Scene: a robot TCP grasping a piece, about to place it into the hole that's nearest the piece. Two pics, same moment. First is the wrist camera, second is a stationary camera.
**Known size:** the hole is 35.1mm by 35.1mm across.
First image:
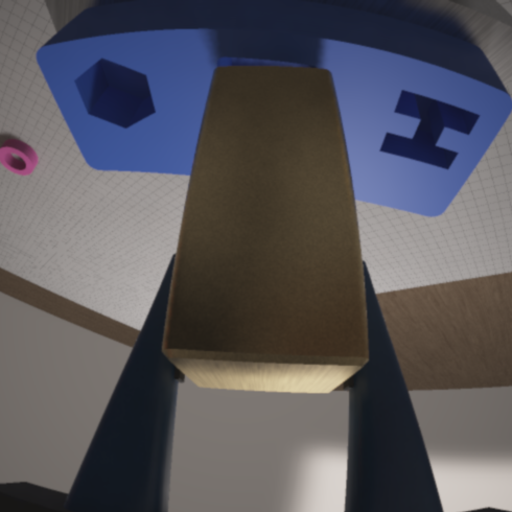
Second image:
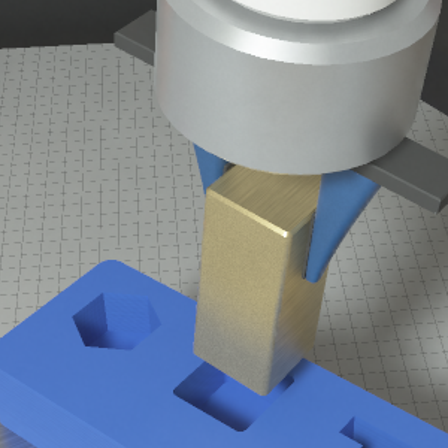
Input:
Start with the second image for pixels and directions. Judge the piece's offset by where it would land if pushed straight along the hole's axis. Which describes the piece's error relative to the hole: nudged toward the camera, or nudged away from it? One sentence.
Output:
It's nudged away from the camera.

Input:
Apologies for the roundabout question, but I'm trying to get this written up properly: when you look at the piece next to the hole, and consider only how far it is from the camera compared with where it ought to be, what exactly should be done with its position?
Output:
Move it closer to the camera

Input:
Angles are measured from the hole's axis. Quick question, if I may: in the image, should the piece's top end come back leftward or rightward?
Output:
It should come back 5° leftward.

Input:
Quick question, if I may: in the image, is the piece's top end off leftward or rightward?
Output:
It is off 5° rightward.

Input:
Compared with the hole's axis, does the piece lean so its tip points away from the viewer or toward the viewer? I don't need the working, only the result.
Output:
away

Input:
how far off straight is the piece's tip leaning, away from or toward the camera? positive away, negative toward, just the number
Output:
+5°

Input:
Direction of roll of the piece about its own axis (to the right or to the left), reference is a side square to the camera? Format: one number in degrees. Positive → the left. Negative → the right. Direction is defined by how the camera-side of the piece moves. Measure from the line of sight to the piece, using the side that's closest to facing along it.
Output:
30
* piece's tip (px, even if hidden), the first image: (272, 108)
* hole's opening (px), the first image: (266, 100)
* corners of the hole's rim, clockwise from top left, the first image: (216, 56), (320, 67), (309, 141), (222, 130)
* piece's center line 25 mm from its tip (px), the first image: (271, 161)
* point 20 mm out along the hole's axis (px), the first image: (258, 133)
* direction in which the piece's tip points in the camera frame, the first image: [0.06, -0.94, 0.35]
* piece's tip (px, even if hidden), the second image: (253, 349)
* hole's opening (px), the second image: (233, 385)
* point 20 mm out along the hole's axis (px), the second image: (232, 349)
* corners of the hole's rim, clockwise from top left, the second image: (170, 392), (226, 341), (296, 379), (241, 434)
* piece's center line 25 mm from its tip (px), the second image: (259, 305)
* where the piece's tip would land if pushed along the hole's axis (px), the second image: (254, 378)
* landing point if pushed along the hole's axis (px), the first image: (278, 84)
